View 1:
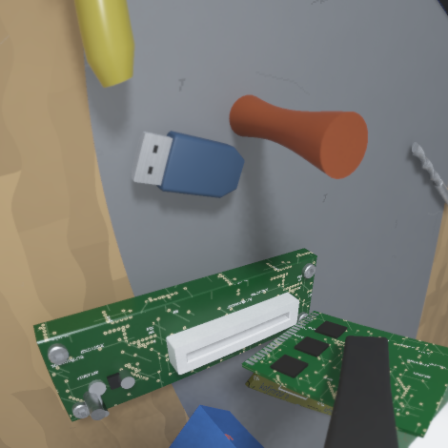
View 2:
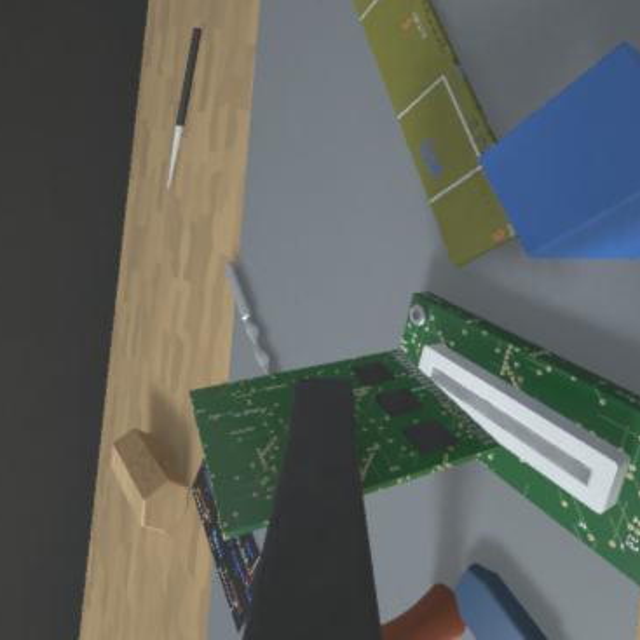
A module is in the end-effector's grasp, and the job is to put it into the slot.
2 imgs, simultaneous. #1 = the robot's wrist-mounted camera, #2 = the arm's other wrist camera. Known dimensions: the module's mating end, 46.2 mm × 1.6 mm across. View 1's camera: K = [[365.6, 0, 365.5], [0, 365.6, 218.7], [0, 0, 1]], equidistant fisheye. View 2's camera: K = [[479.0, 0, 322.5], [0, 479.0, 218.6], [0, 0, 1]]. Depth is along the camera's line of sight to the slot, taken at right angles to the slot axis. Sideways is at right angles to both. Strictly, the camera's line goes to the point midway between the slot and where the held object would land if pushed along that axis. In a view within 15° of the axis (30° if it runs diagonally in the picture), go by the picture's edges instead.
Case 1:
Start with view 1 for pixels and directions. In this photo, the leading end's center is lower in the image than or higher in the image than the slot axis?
higher
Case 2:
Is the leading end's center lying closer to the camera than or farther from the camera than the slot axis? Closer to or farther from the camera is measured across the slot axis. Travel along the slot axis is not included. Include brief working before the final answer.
View 1: leading end at [281, 336], slot at [242, 335]
View 2: leading end at [442, 392], slot at [498, 416]
Let g be the gap along the axis, d the offset away from view 1's camera, and s the offset downward in view 1
s ≈ -10.1 mm
In view 1 it looks 10.9 mm out along the axis: 0.79 g + 0.62 d + 0.03 s = 10.9
In view 2 it looks -10.0 mm across the axis (down is positive): -0.99 d + 0.17 s = -10.0
Solving: g = 7.6 mm, d = 8.4 mm
So: farther
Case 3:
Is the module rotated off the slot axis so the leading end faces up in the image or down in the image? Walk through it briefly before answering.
Leading end at [281, 336]
50 mm back along its center line: [401, 376]
If it were straight, that would be at [382, 412]
The difference has a component of 40.9 px up in the image
At about 2.96 px/mm, that's 40.9 / 2.96 = 13.8 mm
Its back end leans asin(13.8 / 50) = 16° that way, so its leading end points down in the image
So: down
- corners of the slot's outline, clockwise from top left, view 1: [187, 354], [290, 312], [289, 319], [188, 361]
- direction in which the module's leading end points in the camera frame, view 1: [-0.90, -0.14, 0.41]
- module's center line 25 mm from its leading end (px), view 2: [363, 411]
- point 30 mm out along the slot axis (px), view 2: [422, 441]
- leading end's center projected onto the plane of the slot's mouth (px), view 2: [459, 387]
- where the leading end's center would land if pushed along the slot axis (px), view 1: [269, 325]
